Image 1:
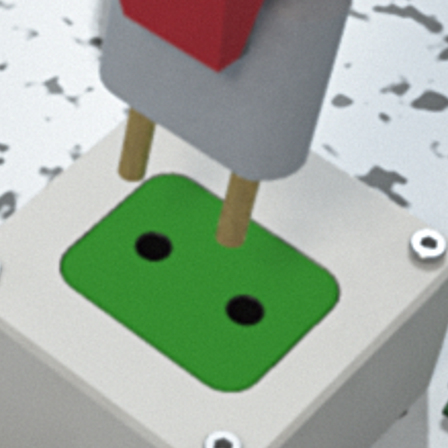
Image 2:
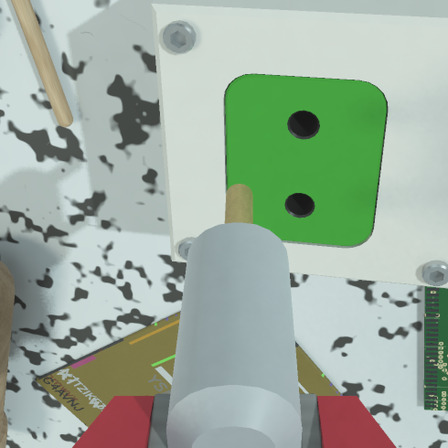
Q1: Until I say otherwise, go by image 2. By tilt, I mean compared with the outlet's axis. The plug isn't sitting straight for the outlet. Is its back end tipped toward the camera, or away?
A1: Toward

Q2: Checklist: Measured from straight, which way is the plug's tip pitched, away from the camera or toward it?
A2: The tip is pitched 3° away from the camera.

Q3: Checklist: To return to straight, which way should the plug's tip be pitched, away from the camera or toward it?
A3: The tip should be pitched 3° toward the camera.

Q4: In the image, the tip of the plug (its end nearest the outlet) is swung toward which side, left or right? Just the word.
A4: left

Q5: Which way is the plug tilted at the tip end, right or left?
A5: Left

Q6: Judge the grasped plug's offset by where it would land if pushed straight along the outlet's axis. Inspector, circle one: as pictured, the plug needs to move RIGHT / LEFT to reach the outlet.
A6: Right
